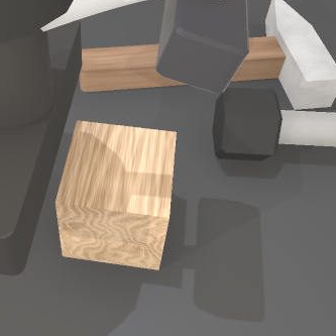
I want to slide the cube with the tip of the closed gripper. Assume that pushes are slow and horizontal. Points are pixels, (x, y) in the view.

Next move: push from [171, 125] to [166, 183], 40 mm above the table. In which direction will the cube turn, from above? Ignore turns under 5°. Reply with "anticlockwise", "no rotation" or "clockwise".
clockwise
